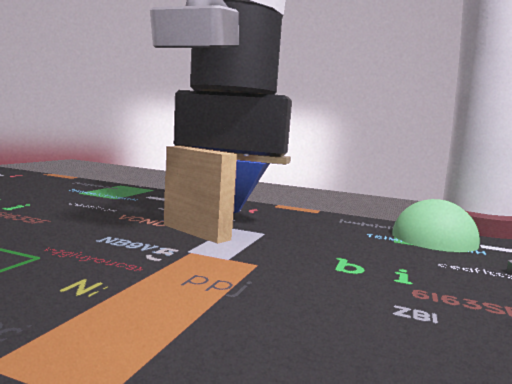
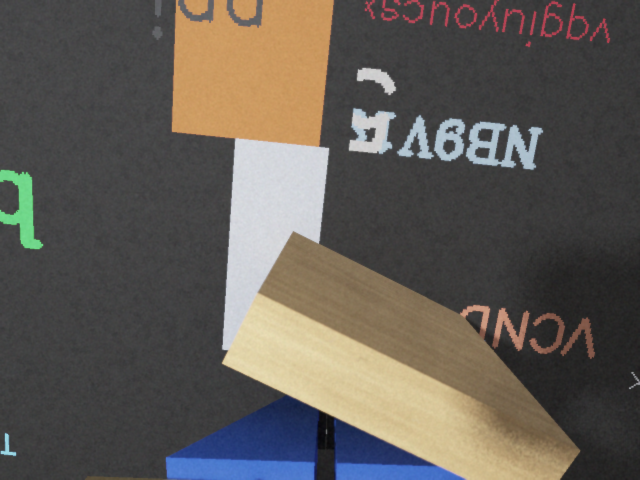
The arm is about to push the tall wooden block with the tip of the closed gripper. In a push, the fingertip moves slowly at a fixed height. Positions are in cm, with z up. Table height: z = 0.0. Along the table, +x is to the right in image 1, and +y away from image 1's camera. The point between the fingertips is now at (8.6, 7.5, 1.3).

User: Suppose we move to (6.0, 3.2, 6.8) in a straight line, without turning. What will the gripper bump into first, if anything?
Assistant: The tall wooden block
